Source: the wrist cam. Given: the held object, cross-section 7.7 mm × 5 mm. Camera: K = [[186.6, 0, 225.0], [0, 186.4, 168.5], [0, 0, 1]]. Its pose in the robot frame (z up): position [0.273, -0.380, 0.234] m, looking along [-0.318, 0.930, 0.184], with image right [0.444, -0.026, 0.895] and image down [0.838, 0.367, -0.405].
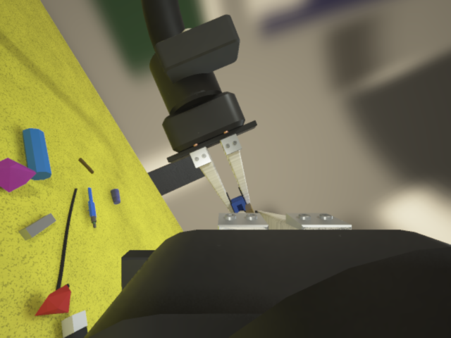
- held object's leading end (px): (249, 207)
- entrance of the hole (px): (240, 208)
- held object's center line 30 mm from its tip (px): (250, 212)
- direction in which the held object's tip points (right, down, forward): [0.10, 0.08, 0.99]

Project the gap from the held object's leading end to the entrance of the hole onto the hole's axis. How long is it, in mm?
Hard to tell from nearly end-on: about 0 to 18 mm. A look from the side would settle it.
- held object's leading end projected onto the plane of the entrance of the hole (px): (247, 204)

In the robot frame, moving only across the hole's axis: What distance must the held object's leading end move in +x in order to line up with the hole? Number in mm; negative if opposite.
0.0

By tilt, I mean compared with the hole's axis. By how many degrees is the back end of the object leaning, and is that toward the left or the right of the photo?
6°, toward the left.

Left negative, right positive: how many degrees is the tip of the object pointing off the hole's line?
6°

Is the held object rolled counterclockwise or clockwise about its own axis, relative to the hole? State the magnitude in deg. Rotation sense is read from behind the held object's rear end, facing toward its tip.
Unclear from this view: probably between 10° clockwise and 22° counterclockwise. I'd look again from closer, or from another side.

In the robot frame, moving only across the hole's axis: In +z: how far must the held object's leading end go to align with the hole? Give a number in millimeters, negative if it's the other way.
-8.2

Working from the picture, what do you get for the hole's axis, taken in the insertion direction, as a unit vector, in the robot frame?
[-0.33, 0.93, 0.18]

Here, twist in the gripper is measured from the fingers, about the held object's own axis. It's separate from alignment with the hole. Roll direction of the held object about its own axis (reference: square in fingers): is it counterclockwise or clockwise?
counterclockwise

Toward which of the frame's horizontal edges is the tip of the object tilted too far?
Toward the bottom edge

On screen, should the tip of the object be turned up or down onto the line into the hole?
up

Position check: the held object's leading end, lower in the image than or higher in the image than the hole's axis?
higher

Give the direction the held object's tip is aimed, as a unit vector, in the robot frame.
[-0.20, 0.95, 0.24]
